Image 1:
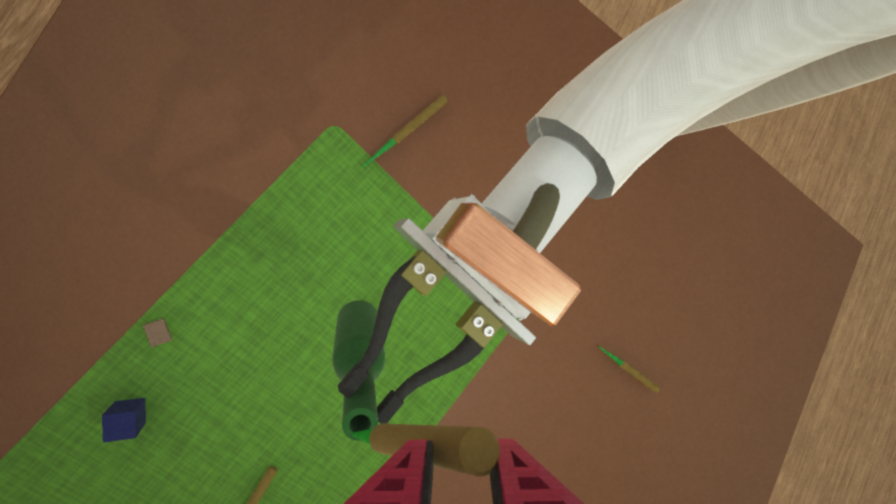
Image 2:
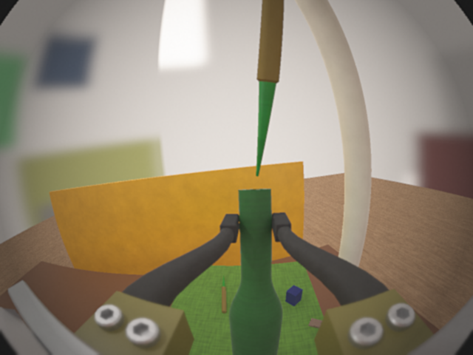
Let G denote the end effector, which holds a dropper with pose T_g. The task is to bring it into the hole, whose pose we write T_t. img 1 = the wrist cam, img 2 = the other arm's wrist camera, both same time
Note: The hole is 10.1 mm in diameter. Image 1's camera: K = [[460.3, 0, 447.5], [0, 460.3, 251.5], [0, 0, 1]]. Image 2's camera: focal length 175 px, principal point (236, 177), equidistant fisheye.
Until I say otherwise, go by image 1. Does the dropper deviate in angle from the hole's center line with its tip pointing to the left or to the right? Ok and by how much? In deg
13° left
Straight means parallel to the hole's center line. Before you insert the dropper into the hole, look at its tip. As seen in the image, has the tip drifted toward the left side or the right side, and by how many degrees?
The left side, 13 degrees
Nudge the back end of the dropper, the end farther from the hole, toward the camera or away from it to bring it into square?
Away from it
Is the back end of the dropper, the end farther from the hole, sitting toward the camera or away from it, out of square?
Toward the camera
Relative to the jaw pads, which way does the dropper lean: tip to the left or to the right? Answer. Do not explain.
Left
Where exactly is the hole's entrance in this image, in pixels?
(360, 424)
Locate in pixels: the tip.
(354, 434)
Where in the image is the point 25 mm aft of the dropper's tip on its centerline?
(367, 436)
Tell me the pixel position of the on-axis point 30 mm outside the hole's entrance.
(360, 463)
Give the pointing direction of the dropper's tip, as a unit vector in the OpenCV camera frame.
[-0.40, 0.31, 0.86]
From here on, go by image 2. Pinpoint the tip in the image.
(257, 175)
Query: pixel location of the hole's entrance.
(254, 189)
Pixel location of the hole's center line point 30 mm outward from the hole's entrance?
(251, 131)
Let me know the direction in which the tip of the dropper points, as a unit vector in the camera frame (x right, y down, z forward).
[-0.07, 0.88, 0.47]
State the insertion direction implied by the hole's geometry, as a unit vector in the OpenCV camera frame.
[0.04, 1.00, -0.05]
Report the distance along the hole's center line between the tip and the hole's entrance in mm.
6.9 mm
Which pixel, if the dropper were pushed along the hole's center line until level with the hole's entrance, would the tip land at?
(257, 189)
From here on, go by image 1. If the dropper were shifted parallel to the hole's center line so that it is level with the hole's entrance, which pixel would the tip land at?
(354, 426)
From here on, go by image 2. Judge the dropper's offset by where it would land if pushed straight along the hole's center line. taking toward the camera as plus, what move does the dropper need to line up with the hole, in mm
+2.4 mm
